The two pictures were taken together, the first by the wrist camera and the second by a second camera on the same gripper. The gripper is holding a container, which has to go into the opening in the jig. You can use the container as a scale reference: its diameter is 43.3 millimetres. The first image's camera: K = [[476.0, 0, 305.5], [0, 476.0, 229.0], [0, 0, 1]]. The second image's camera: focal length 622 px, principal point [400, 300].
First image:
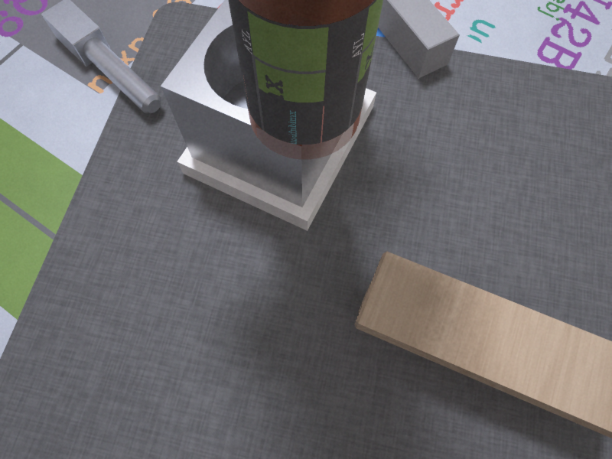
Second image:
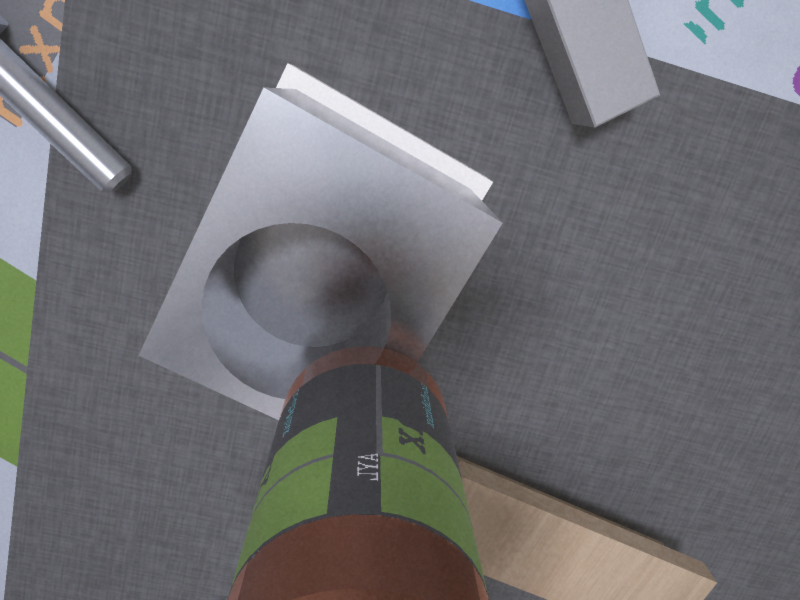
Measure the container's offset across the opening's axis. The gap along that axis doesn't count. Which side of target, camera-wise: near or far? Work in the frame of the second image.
Far.
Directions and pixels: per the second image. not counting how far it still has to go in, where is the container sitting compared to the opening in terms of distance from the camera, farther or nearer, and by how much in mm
farther, 24.7 mm
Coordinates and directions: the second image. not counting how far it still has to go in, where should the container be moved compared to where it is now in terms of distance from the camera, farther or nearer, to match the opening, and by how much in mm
nearer, 24.7 mm
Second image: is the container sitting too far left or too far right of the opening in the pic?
too far right
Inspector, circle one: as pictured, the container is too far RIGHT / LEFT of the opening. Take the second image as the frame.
Right
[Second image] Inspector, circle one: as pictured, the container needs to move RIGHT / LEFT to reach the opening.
Left
